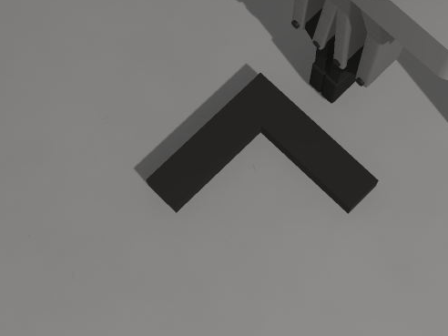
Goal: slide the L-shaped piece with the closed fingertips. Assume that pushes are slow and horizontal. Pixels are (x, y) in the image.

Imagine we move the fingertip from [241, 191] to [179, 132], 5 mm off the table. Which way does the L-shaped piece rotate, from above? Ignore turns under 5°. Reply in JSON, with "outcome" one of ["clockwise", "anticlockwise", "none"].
{"outcome": "clockwise"}
